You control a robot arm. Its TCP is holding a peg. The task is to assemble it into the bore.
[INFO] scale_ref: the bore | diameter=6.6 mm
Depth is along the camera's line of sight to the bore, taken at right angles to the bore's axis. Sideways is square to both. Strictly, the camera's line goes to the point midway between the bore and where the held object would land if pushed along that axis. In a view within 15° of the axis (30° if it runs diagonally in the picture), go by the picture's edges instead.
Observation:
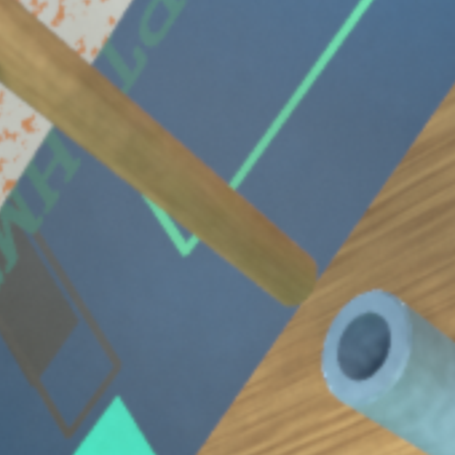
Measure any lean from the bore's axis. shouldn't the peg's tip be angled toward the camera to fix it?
yes
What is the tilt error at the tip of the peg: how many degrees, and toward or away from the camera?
3° away from the camera
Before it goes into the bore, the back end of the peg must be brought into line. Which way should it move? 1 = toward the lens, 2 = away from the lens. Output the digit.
2
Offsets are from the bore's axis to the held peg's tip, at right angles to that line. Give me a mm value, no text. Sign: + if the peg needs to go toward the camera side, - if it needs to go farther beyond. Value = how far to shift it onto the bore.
1.8
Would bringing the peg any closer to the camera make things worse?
No
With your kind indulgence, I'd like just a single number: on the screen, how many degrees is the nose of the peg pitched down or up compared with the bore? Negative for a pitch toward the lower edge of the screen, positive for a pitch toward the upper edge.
-3°
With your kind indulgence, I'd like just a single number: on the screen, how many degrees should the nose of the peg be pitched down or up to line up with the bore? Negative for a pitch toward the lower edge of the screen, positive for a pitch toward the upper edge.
+3°
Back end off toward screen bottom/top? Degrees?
Toward screen top, 3°
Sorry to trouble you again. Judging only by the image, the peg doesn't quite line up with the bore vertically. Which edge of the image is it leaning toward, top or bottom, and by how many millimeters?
Top, 1.4 mm
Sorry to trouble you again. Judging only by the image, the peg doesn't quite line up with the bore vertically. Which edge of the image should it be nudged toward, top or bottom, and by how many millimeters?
Bottom, 1.4 mm
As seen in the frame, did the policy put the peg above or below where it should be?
Above
